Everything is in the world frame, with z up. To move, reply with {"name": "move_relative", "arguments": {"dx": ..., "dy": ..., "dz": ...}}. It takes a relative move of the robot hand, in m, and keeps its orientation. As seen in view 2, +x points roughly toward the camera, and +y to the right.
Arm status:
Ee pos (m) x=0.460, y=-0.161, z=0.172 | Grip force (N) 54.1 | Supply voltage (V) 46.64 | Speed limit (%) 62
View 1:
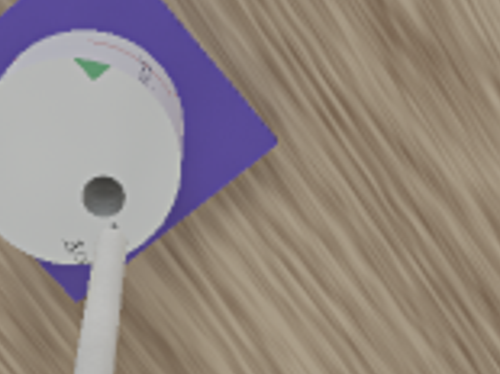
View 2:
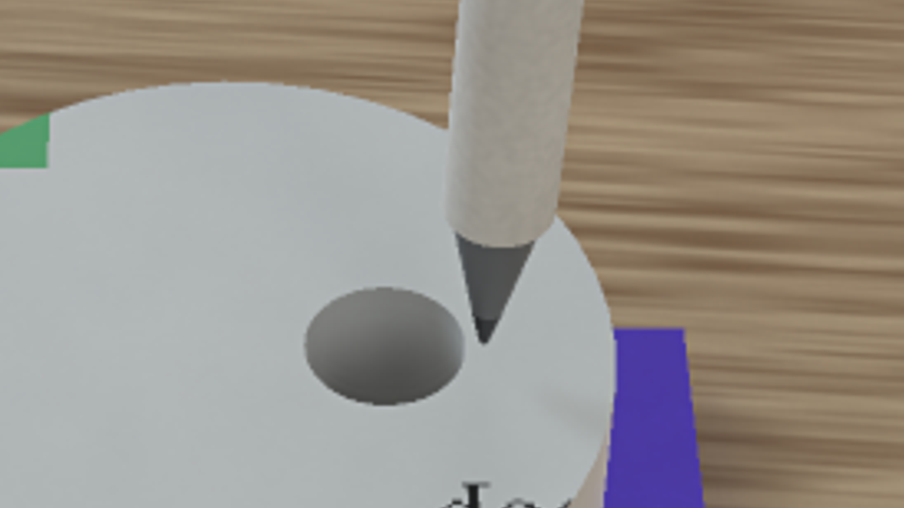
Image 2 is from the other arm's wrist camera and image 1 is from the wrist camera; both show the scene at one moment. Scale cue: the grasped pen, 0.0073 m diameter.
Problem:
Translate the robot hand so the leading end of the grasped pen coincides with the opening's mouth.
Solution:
{"name": "move_relative", "arguments": {"dx": -0.002, "dy": -0.006, "dz": -0.003}}
